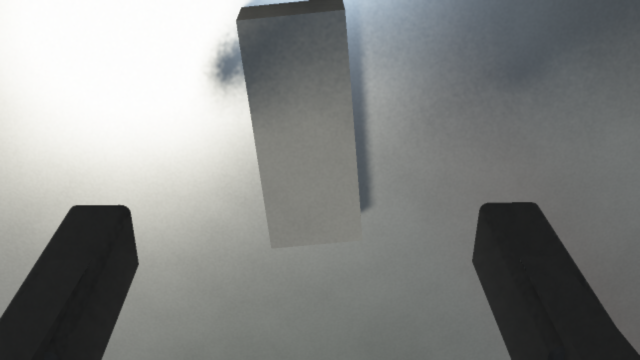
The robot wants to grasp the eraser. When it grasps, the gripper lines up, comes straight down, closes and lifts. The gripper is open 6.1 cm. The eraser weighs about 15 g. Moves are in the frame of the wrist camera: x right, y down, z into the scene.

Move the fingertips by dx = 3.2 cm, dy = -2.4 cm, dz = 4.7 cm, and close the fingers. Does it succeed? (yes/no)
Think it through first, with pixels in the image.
Open fingertips: (316, 123) and (556, 122)
Their height above the table: 0.3 cm
Way in: a finger hits the eraser at (276, 161).
Answer: no

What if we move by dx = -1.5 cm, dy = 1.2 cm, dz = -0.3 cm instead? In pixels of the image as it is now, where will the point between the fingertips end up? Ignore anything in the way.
(219, 307)

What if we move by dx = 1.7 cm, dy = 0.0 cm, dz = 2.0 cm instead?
(390, 227)
